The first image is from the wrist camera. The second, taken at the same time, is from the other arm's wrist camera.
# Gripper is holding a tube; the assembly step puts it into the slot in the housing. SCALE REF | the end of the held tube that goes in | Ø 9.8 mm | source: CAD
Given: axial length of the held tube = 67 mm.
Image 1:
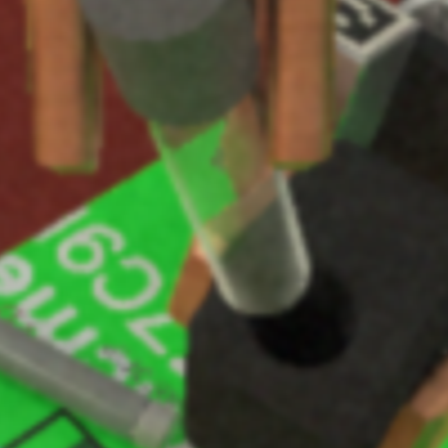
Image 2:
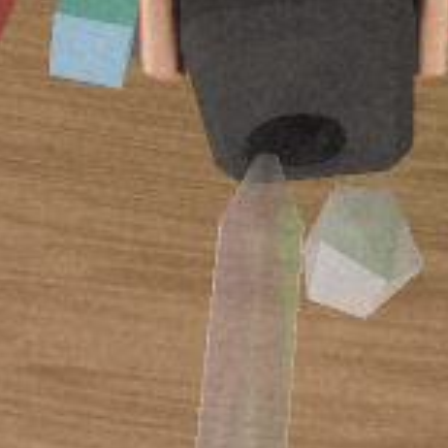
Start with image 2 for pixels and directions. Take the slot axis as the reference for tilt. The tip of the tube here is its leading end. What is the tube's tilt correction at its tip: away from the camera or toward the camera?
The tip needs 8° away from the camera.

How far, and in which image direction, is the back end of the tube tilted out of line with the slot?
8° to the left

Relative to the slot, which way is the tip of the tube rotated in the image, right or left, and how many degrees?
Right, 8 degrees

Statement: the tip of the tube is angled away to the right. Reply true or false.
true

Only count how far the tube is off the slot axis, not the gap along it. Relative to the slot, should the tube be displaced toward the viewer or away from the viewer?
Toward the viewer

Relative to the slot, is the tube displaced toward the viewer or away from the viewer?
Away from the viewer

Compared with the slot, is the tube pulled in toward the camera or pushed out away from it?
Pushed out

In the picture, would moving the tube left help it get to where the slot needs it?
No

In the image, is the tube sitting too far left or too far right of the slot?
Left

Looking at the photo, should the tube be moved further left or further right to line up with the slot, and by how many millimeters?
Further right, 3.7 mm
